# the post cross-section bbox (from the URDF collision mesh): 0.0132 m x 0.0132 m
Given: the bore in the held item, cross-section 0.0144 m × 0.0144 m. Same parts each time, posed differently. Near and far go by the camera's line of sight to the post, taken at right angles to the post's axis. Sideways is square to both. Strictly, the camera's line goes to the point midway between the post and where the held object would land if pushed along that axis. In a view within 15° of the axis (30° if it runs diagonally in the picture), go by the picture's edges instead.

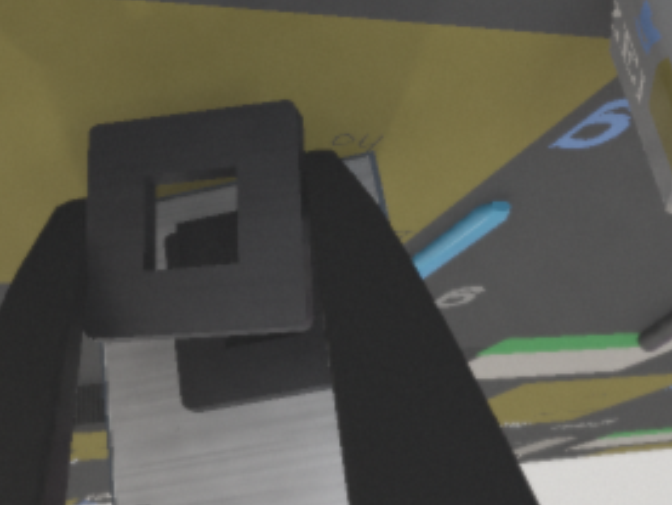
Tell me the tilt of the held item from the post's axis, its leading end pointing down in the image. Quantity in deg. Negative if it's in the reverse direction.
-6
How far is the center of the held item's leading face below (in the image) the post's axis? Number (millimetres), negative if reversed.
-3.0
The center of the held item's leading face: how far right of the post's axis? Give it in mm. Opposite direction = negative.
-1.9
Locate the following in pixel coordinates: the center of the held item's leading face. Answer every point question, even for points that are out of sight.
(201, 226)
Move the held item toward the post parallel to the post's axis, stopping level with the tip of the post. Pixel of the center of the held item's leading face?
(209, 236)
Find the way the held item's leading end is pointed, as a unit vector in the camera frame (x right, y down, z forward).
[0.30, 0.29, 0.91]

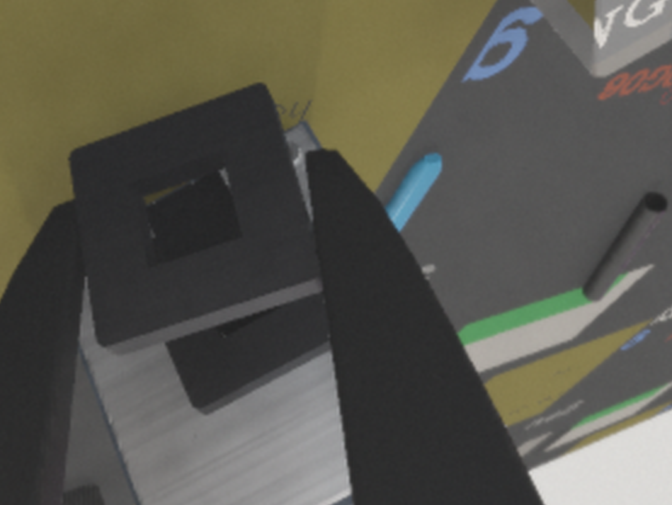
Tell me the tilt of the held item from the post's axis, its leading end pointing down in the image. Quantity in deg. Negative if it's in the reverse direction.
+1
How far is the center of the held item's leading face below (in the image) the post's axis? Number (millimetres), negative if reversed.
+0.4
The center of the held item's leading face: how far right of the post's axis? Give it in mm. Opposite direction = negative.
+0.3
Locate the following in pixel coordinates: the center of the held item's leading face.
(196, 222)
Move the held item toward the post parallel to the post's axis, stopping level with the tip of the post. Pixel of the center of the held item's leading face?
(198, 225)
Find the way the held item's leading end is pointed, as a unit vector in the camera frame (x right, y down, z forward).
[0.29, 0.45, 0.85]

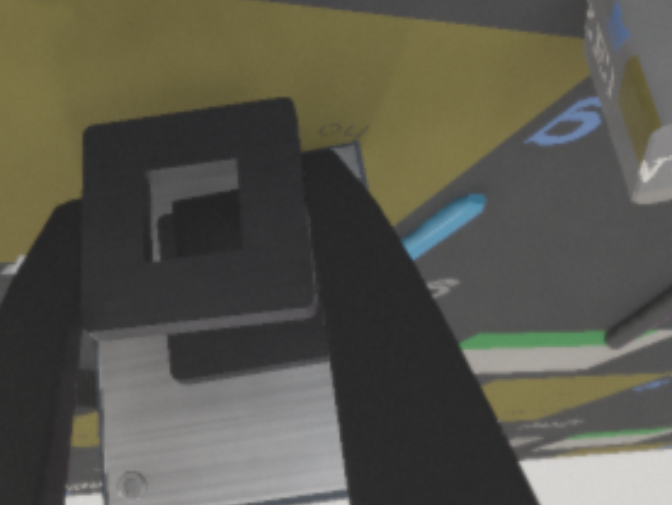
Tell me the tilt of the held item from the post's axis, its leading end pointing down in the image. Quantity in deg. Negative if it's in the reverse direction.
+2
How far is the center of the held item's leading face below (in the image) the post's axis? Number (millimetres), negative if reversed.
+2.9
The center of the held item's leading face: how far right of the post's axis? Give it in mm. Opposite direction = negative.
+0.2
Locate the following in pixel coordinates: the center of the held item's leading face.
(198, 223)
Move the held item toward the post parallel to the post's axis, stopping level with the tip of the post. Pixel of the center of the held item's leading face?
(215, 247)
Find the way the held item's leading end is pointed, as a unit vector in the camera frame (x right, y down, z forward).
[0.19, 0.44, 0.88]

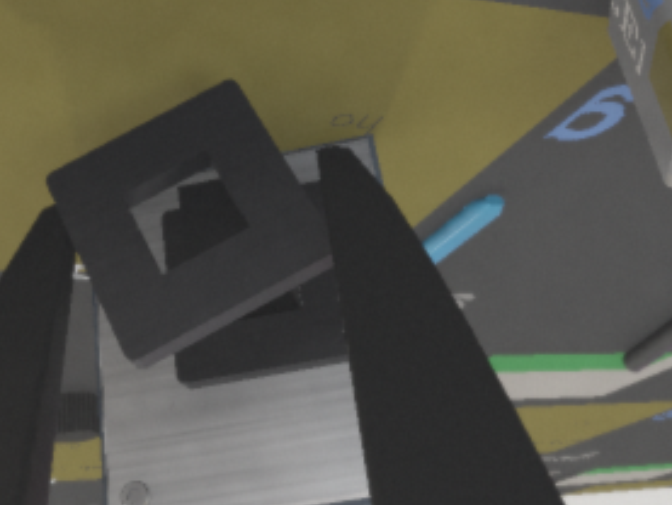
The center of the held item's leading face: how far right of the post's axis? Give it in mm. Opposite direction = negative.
-4.7
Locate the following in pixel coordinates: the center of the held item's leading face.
(191, 224)
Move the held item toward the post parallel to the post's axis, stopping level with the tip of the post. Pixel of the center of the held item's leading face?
(196, 231)
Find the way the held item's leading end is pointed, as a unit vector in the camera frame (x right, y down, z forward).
[0.17, 0.45, 0.88]

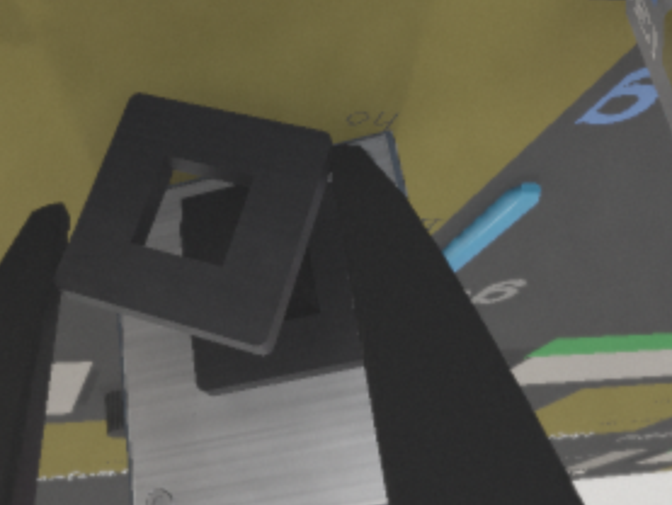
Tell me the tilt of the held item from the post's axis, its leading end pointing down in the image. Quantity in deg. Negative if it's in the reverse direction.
+1
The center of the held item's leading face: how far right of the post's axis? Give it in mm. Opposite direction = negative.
-2.8
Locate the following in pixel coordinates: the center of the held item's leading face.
(201, 222)
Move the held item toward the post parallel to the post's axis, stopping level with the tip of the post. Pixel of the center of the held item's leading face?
(207, 229)
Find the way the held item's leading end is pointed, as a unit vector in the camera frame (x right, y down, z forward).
[0.21, 0.44, 0.87]

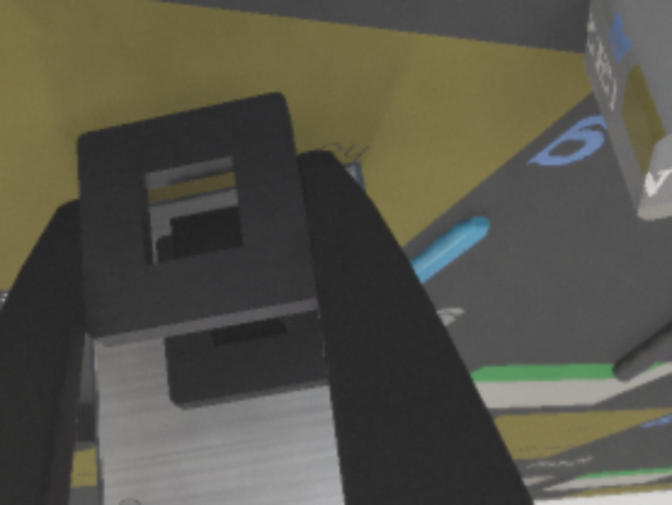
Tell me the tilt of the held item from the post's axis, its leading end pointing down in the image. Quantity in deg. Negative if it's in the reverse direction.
0
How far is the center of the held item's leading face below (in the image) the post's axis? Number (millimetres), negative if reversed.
0.0
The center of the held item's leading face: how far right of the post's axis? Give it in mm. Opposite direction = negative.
0.0
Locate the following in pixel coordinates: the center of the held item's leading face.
(197, 223)
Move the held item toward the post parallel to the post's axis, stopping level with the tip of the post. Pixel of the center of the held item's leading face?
(213, 248)
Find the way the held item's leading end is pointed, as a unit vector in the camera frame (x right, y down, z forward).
[0.21, 0.44, 0.87]

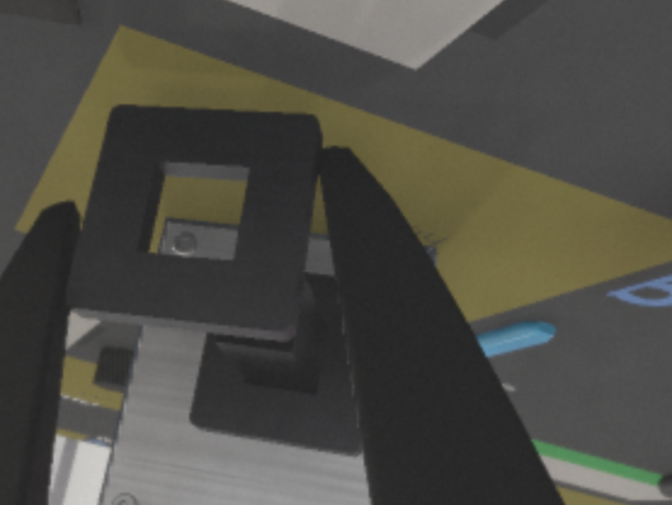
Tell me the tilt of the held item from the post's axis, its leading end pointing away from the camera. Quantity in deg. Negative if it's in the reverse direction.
0
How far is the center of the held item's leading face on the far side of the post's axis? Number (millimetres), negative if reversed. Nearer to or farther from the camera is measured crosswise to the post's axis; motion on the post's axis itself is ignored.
+7.9
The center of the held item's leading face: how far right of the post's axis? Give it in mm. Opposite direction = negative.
-0.8
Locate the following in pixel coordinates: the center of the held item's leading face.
(201, 222)
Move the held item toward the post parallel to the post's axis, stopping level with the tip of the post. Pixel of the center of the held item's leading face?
(233, 273)
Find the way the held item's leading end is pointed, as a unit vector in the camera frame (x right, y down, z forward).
[0.21, 0.44, 0.87]
